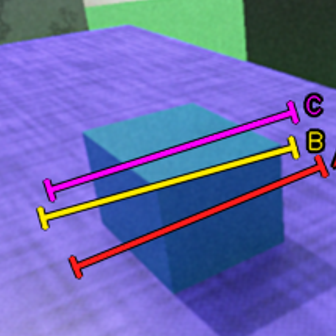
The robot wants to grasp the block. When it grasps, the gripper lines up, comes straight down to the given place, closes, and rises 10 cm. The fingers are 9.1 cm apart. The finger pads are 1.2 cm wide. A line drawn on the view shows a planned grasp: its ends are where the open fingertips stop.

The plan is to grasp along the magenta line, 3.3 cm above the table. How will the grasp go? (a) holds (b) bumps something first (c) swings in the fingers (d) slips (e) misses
a
